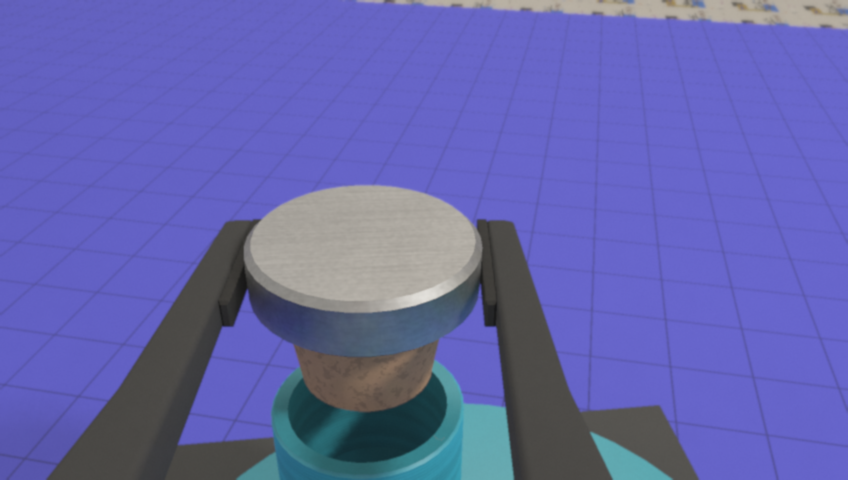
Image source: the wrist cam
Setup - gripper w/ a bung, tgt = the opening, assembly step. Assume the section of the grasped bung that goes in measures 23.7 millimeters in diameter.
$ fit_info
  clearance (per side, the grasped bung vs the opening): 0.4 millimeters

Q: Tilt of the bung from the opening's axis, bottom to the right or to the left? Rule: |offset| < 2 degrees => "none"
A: none

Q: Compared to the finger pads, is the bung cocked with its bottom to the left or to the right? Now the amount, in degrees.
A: Left, 1 degree

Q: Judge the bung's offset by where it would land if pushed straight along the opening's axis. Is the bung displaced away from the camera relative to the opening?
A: Yes

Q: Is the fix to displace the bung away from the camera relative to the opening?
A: No

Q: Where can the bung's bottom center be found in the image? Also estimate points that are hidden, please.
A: (367, 365)

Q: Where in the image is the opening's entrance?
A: (368, 402)

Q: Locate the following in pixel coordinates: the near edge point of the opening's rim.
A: (371, 462)

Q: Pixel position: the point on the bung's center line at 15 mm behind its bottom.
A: (365, 286)

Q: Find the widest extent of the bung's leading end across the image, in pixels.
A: 129 px

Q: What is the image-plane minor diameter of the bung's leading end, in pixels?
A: 84 px

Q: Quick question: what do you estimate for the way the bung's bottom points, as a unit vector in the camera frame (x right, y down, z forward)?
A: [-0.02, 0.85, 0.52]

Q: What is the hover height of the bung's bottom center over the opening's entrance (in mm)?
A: 4.1 mm

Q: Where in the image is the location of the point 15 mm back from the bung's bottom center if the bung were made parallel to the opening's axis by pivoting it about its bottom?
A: (363, 286)

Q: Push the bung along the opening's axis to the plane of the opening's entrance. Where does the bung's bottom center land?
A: (368, 385)

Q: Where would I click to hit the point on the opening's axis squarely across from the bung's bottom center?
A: (367, 381)

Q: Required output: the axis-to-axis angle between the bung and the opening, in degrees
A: 1 degree
